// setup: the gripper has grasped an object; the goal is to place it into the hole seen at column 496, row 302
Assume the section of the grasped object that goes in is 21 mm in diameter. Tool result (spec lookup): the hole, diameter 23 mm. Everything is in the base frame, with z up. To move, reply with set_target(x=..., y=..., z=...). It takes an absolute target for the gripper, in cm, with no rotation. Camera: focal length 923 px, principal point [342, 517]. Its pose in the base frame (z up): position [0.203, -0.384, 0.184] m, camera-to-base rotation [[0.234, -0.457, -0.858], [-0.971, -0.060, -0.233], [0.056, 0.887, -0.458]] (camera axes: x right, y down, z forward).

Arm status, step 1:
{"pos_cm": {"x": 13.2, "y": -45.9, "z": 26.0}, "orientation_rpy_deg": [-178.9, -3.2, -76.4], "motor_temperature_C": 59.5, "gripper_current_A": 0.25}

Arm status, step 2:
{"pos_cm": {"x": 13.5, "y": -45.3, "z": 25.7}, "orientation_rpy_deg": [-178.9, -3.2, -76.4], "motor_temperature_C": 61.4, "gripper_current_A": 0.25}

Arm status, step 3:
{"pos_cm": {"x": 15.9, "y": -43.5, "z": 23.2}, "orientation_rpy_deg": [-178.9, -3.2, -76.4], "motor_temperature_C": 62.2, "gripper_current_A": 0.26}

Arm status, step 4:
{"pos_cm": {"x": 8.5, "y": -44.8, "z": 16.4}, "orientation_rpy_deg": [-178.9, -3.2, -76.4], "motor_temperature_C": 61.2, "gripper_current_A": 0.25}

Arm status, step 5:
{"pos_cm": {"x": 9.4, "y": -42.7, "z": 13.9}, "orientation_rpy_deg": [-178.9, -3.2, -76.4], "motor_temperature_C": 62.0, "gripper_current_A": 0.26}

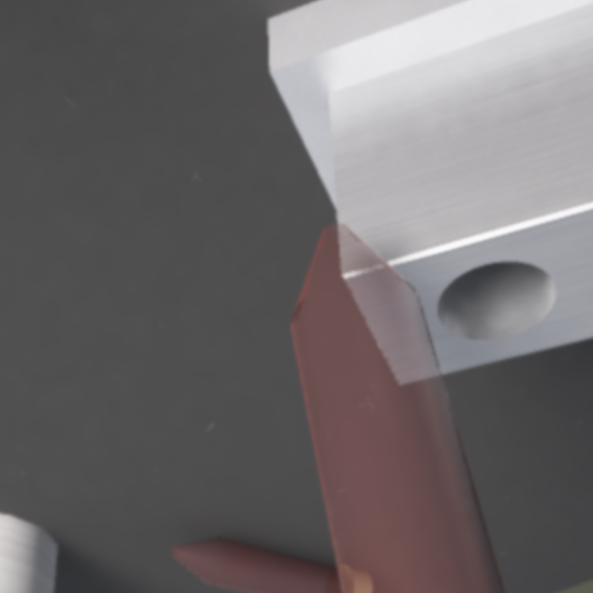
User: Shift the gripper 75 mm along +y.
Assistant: set_target(x=9.4, y=-35.2, z=13.9)
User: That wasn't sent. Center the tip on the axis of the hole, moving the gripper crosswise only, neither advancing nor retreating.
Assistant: set_target(x=7.9, y=-46.3, z=13.9)
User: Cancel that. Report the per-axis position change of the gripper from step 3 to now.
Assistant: {"x": -6.5, "y": 0.8, "z": -9.3}
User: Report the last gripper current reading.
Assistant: 0.26 A
